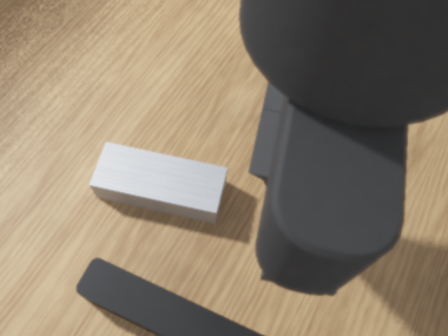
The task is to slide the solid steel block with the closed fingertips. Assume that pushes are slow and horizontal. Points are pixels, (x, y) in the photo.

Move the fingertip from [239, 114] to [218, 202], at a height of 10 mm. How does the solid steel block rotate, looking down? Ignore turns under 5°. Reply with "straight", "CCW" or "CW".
CW
